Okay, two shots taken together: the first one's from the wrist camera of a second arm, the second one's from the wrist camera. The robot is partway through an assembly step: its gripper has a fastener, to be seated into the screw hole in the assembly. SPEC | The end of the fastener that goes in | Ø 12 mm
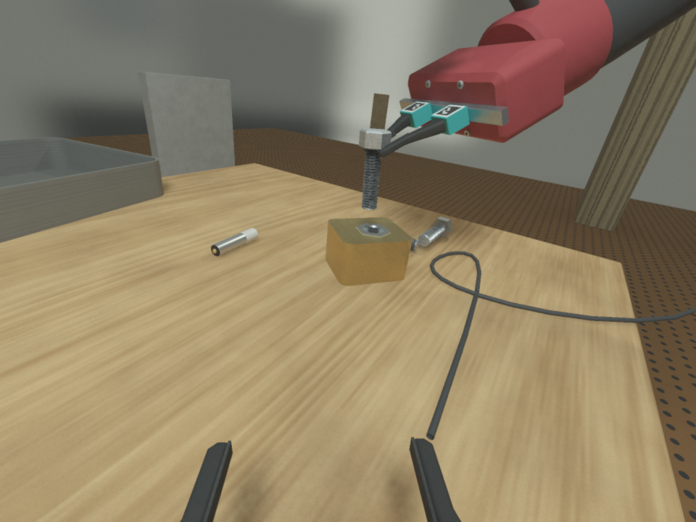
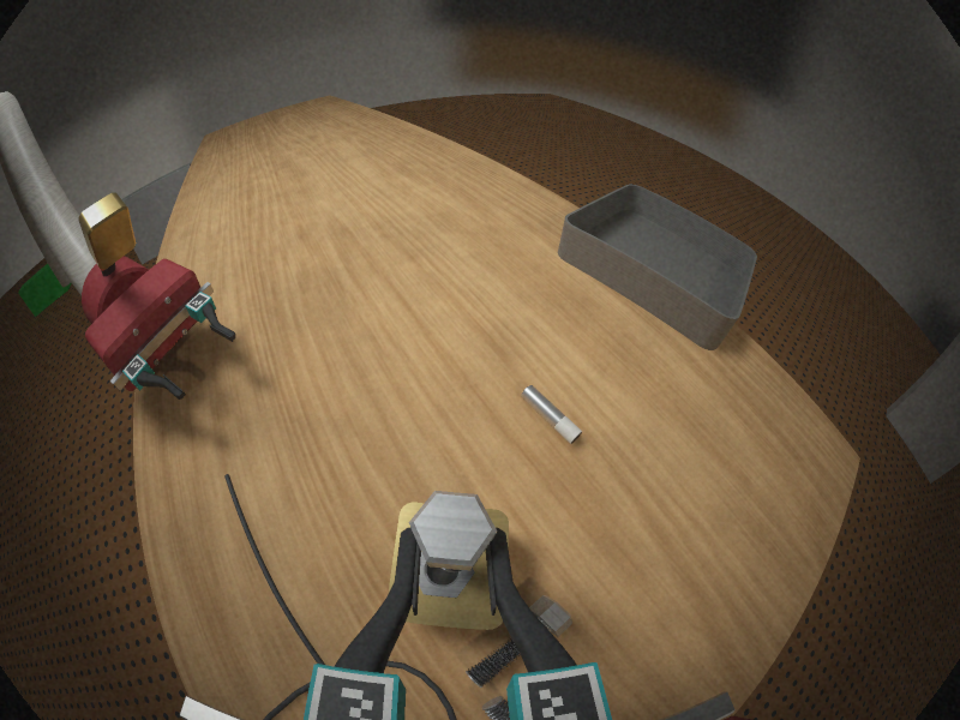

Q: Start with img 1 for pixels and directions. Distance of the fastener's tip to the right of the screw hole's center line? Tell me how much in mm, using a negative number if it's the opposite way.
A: -5.4

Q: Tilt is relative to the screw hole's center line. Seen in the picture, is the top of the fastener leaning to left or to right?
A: left

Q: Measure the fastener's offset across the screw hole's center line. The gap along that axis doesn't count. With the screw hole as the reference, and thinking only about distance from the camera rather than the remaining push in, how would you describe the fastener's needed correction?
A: Closer to the camera
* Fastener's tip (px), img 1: (368, 207)
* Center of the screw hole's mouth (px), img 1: (373, 229)
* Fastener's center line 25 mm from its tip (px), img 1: (371, 173)
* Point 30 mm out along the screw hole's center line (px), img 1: (378, 190)
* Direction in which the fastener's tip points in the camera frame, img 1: [-0.05, 0.89, 0.46]
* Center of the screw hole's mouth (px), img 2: (442, 569)
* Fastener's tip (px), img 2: (453, 558)
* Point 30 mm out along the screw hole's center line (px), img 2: (437, 563)
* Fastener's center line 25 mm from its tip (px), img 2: (452, 547)
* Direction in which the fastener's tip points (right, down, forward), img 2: [-0.06, 0.66, 0.75]
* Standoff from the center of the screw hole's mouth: 15.6 mm
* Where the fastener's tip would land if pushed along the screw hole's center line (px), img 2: (454, 562)
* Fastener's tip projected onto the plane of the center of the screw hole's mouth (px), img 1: (366, 227)
